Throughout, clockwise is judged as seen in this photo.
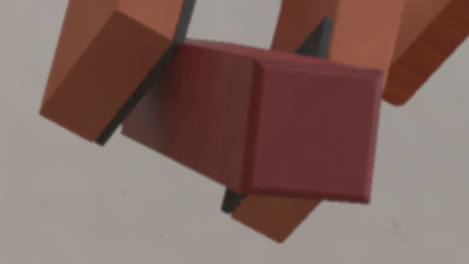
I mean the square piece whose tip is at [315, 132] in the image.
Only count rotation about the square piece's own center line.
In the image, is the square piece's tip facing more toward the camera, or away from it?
Toward
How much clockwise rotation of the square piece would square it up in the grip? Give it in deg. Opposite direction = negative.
23
